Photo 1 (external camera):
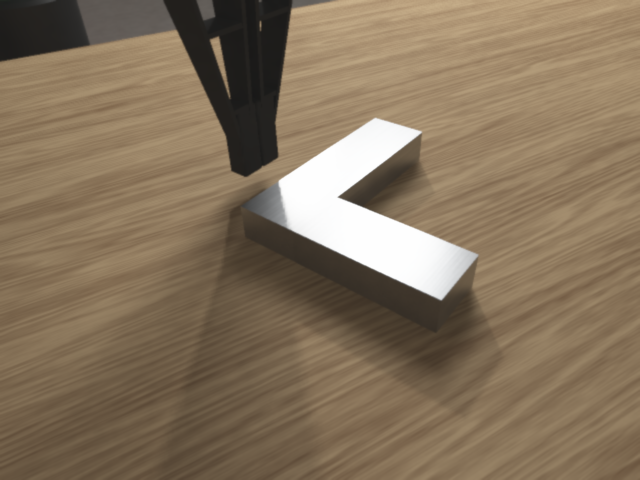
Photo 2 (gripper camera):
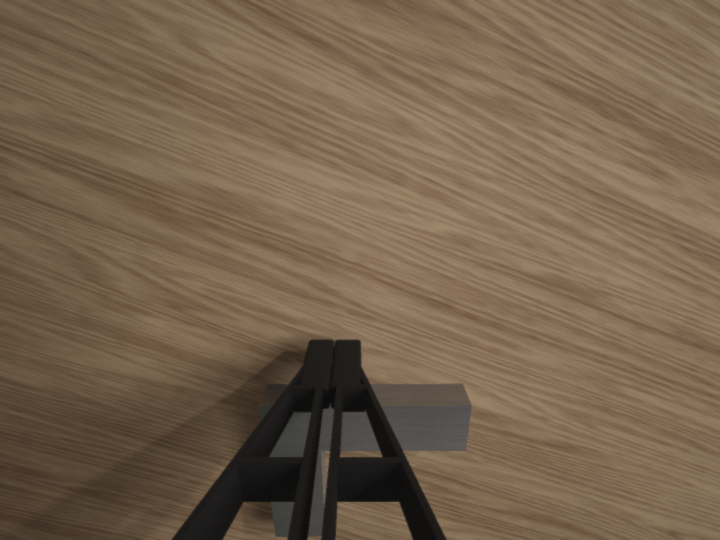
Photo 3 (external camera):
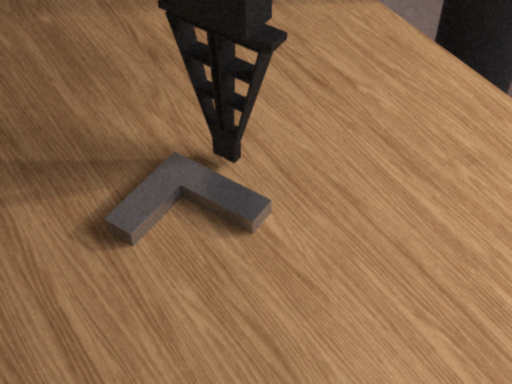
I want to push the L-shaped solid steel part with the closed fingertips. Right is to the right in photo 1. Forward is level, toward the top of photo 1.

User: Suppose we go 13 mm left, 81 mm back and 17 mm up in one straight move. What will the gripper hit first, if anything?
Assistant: Nothing
